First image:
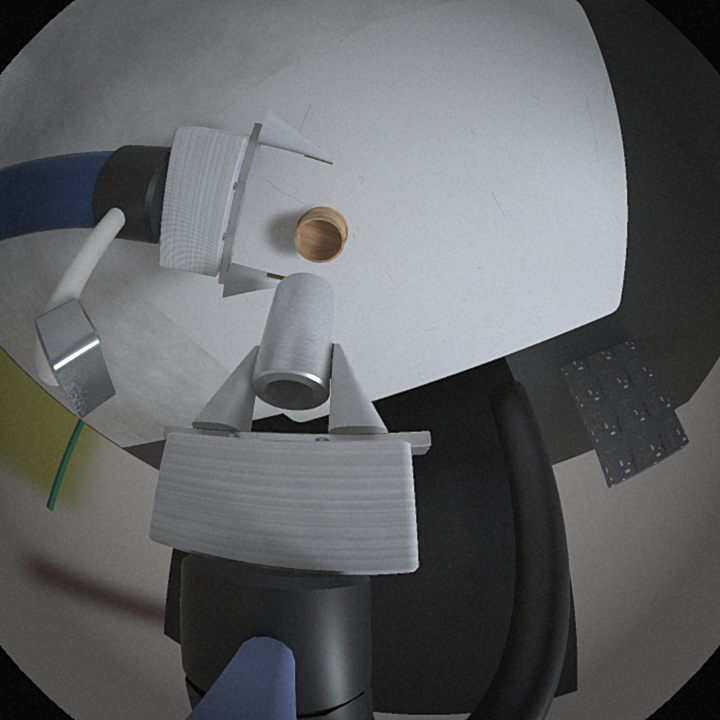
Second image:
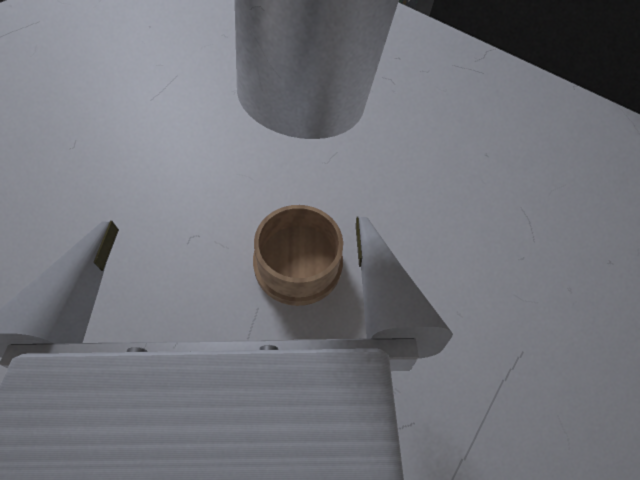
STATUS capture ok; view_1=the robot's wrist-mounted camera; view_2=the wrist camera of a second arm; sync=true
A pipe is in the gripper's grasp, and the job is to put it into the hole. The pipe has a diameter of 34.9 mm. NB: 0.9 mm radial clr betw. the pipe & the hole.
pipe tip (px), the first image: (305, 297)
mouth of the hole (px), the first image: (319, 240)
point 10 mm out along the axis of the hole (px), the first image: (317, 246)
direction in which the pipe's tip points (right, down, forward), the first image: [-0.01, -0.80, 0.60]
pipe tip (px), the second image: (302, 93)
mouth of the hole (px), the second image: (298, 241)
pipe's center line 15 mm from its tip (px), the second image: (309, 40)
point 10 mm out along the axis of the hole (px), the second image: (299, 229)
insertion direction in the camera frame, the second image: [-0.06, 0.50, 0.86]
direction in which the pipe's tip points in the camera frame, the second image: [-0.16, 0.53, 0.83]
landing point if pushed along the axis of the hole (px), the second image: (298, 240)
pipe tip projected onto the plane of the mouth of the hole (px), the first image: (320, 240)

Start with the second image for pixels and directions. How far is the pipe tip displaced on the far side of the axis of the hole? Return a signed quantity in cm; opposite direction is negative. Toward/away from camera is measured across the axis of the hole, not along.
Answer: 0.0

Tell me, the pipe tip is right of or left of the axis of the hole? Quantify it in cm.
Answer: 0.0 cm

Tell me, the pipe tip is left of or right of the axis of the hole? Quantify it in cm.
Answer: 0.0 cm

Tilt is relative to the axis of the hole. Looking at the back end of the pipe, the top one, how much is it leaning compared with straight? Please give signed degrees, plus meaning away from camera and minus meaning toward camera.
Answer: +3°

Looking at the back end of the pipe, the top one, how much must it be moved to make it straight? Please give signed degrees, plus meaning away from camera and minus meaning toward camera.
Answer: -3°

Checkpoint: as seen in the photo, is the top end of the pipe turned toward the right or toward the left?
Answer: right

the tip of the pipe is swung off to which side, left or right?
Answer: left

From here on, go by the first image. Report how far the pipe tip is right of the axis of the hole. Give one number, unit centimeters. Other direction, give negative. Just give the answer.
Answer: 0.0

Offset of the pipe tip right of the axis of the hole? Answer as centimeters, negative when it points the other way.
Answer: 0.0
